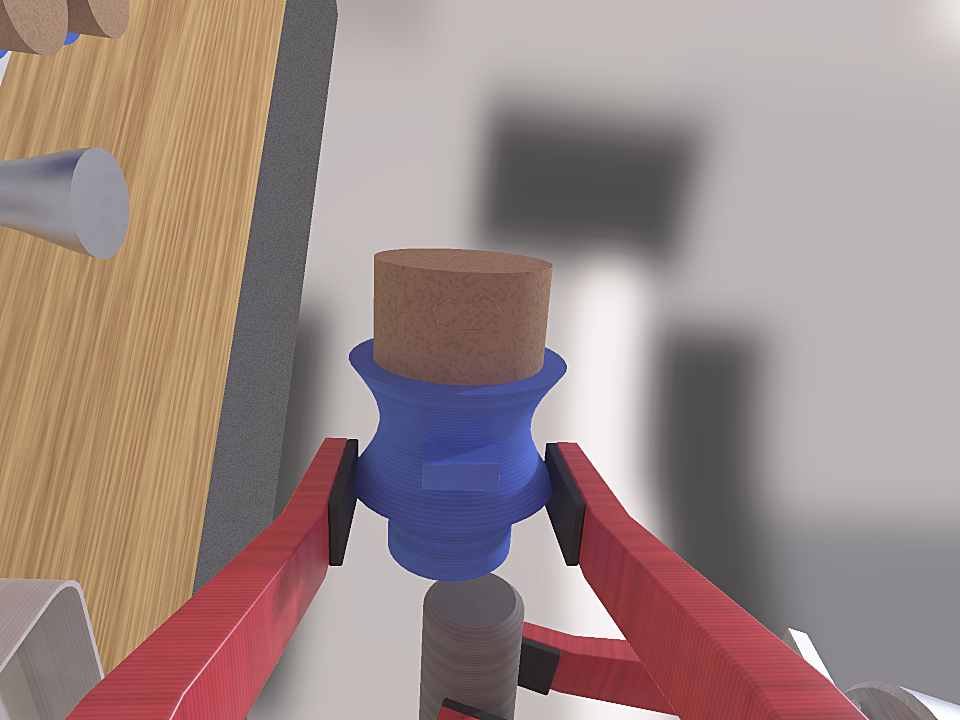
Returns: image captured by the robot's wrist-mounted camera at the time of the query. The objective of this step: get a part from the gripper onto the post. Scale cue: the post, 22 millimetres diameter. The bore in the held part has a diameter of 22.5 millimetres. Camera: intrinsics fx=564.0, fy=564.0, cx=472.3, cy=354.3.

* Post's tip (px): (474, 596)
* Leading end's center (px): (449, 541)
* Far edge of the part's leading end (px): (452, 508)
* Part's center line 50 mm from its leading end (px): (460, 315)
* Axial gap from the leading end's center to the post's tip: 11.4 mm
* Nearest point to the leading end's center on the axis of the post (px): (477, 551)
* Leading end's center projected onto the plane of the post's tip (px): (446, 585)
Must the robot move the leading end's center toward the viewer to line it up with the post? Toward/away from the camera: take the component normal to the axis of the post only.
Yes
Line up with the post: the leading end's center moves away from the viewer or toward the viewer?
Toward
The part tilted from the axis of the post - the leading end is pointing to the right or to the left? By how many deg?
0 degrees
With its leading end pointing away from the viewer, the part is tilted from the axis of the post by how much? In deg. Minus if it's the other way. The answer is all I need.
0
